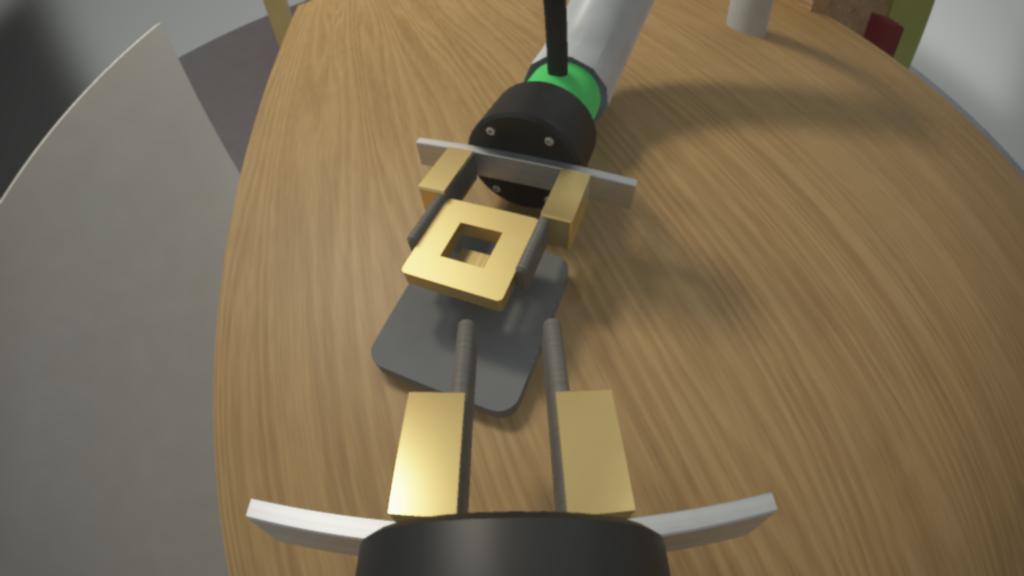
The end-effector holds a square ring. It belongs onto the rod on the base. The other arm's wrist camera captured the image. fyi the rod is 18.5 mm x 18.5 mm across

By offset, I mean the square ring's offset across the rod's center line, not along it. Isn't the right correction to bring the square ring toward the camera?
Yes
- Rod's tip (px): [471, 266]
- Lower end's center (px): [473, 256]
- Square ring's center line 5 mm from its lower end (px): [472, 249]
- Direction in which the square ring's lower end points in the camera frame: [0.06, 0.57, 0.82]
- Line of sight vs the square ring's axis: 40°
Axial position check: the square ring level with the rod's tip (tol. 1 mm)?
No
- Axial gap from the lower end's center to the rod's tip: 3.2 mm
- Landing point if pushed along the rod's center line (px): [474, 260]
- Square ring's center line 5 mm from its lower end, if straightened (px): [472, 249]
